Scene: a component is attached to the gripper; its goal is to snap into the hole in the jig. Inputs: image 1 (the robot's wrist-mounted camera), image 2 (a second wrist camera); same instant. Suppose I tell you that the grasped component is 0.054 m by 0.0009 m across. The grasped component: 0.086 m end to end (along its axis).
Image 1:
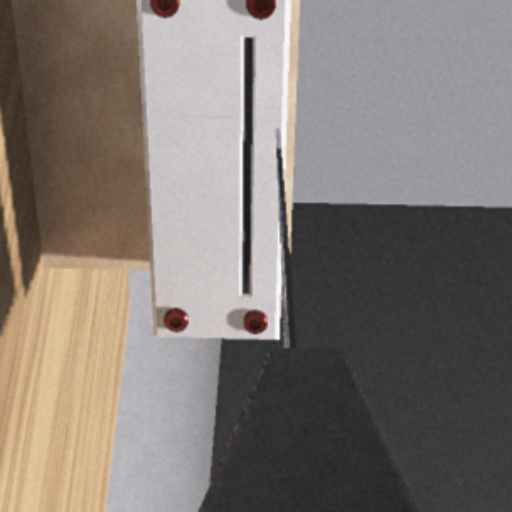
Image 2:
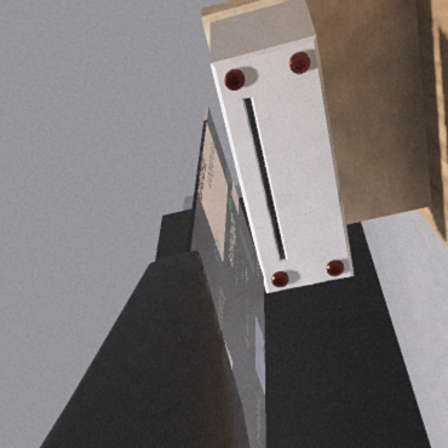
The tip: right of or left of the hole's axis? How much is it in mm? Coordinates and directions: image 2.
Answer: left, 8.9 mm
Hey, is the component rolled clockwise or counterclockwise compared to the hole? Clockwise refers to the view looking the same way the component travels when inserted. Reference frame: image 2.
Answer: counterclockwise
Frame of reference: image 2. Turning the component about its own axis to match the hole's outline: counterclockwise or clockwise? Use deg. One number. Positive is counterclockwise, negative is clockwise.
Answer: -4
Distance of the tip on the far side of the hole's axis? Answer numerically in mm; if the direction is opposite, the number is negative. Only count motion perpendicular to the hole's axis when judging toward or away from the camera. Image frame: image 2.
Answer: -7.6
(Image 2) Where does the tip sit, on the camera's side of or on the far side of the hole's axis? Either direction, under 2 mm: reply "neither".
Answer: camera's side
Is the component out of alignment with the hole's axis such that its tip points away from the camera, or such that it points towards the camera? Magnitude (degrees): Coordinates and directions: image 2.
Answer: away, 1 deg
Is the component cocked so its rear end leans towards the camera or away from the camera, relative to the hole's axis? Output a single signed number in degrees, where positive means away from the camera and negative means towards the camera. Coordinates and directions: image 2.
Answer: -1
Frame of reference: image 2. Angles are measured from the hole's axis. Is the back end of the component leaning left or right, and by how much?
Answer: Left, 3°
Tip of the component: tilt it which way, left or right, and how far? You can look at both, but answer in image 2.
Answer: 3° to the left
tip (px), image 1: [282, 261]
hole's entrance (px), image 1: [247, 176]
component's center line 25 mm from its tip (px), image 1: [287, 331]
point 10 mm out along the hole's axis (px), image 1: [245, 198]
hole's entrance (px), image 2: [266, 185]
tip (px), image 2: [236, 197]
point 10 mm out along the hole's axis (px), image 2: [268, 201]
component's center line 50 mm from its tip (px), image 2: [232, 301]
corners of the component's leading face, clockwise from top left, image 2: [207, 112], [210, 111], [262, 272], [259, 273]
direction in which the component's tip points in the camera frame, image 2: [0.09, -0.63, 0.77]
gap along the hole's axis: 19.4 mm
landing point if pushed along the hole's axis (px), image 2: [234, 165]
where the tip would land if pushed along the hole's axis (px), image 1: [283, 216]
